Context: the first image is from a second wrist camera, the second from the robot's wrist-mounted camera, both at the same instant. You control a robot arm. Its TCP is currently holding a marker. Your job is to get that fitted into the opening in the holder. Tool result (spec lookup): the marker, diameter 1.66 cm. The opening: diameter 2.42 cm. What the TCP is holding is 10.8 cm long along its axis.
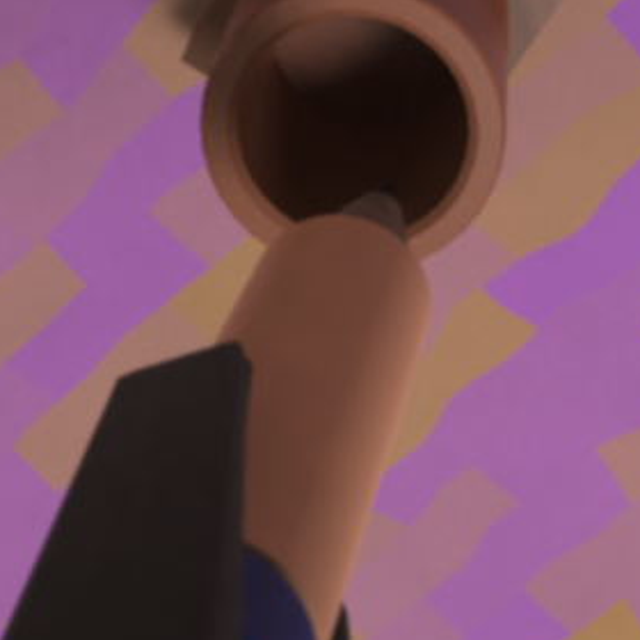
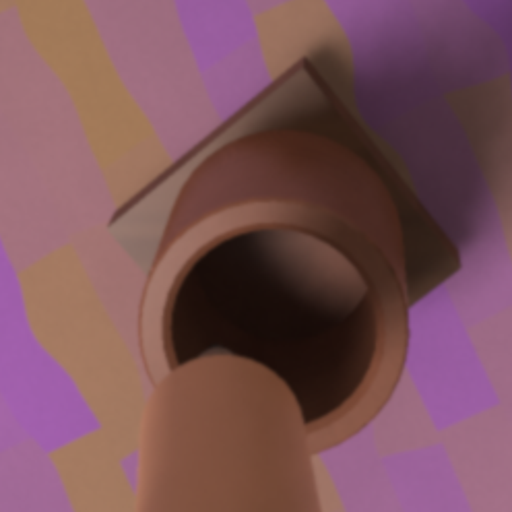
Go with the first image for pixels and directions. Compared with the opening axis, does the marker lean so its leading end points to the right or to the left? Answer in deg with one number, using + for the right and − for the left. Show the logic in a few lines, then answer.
Leading end at (388, 190)
50 mm back along its center line: (311, 369)
If it were straight, that would be at (355, 405)
The difference has a component of 49.3 px to the left
At about 11.89 px/mm, that's 49.3 / 11.89 = 4.1 mm
Its back end leans asin(4.1 / 50) = 5° that way, so its leading end points to the right
So: +5
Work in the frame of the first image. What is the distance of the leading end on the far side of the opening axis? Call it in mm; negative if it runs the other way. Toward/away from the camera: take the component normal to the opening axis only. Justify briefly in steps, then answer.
The first image: leading end at (388, 190), opening at (352, 133)
The second image: leading end at (216, 350), opening at (273, 333)
Let g be the gap along the axis, d the offset away from the first image's camera, and s the offset to the right in the first image
s ≈ 4.7 mm
In the first image it looks 4.9 mm out along the axis: 0.34 g + 0.94 d - 0.03 s = 4.9
In the second image it looks 2.9 mm out along the axis: 0.29 g - 0.33 d + 0.9 s = 2.9
Solving: g = 1.1 mm, d = 5.0 mm
So: +5.0
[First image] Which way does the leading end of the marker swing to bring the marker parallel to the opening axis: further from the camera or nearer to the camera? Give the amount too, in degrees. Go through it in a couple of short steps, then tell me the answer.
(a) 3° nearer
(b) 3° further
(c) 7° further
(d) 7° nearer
Leading end at (388, 190)
50 mm back along its center line: (311, 369)
If it were straight, that would be at (355, 405)
The difference has a component of 26.7 px nearer to the camera
At about 10.66 px/mm, that's 26.7 / 10.66 = 2.5 mm
Its back end leans asin(2.5 / 50) = 3° that way, so its leading end points further from the camera
So: a
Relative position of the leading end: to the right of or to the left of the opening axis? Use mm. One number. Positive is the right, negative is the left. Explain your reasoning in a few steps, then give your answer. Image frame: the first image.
Leading end at (388, 190), opening at (352, 133)
Gap along the axis ≈ 1.0 mm
Pushed straight in, it lands at (389, 186)
Its miss has a component of 45.8 px to the right
Scale that way ≈ 9.65 px/mm
Offset = 45.8 / 9.65 = 4.7 mm
So: +4.7
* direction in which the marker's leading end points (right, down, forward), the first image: [0.14, -0.43, 0.89]
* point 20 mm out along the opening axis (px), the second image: (266, 387)
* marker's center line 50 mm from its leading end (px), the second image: (225, 485)
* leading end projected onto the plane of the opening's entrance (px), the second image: (216, 347)
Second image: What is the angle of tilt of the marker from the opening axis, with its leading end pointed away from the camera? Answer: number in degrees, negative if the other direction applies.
+4
